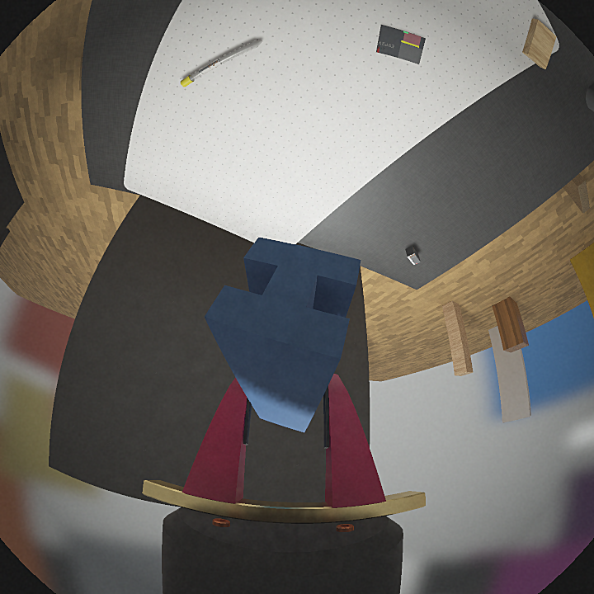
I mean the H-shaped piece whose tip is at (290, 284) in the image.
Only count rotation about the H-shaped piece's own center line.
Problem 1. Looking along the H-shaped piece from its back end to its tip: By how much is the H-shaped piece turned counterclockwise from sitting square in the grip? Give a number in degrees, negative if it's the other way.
16
